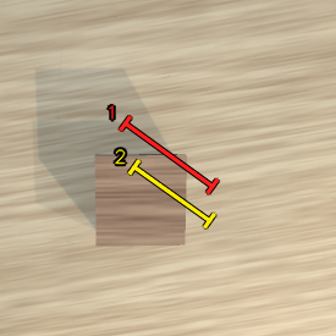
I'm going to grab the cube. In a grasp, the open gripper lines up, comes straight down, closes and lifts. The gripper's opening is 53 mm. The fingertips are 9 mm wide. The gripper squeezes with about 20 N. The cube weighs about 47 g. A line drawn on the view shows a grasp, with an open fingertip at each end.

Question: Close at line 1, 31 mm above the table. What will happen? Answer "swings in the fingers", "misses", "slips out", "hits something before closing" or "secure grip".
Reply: slips out
